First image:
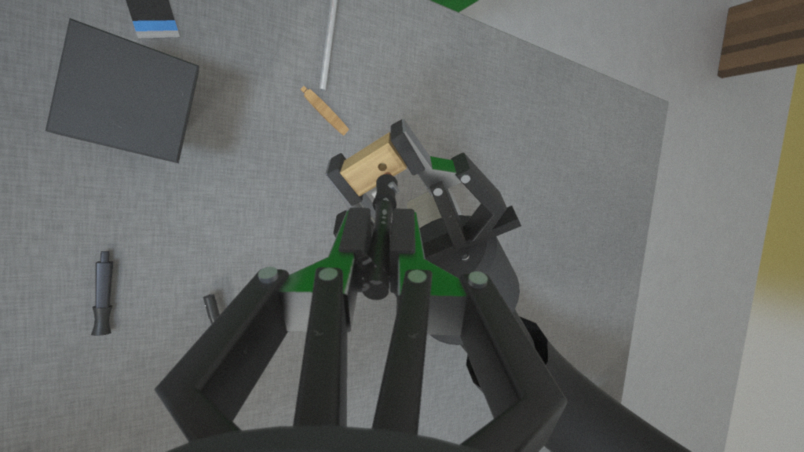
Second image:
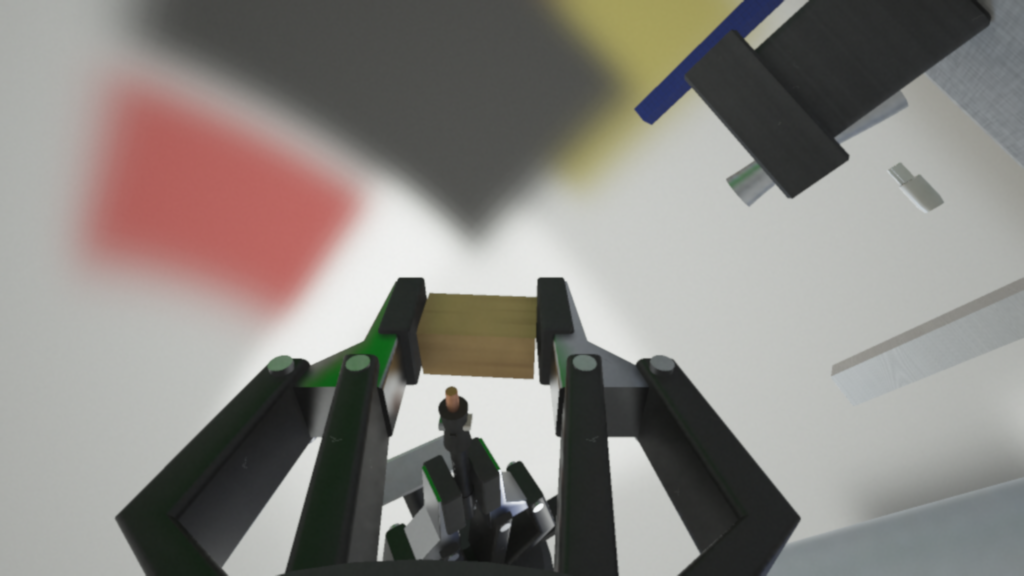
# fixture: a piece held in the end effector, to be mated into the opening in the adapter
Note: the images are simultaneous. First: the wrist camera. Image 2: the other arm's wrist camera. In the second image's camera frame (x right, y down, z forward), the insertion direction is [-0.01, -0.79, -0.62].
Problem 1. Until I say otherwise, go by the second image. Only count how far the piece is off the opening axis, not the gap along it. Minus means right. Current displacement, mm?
3.9 mm
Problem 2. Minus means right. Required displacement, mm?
-3.9 mm
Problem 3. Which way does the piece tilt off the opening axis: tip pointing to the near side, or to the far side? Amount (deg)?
0°
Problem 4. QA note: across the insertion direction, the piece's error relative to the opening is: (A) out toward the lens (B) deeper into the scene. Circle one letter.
B
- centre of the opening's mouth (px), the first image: (382, 167)
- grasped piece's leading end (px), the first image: (387, 175)
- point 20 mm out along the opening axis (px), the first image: (379, 187)
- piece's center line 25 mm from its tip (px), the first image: (384, 205)
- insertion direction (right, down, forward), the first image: [0.02, -0.57, 0.82]
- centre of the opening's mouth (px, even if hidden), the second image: (461, 358)
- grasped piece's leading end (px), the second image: (451, 390)
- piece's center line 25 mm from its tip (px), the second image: (457, 441)
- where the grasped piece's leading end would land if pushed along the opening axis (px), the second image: (446, 356)
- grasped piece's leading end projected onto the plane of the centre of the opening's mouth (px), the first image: (389, 162)
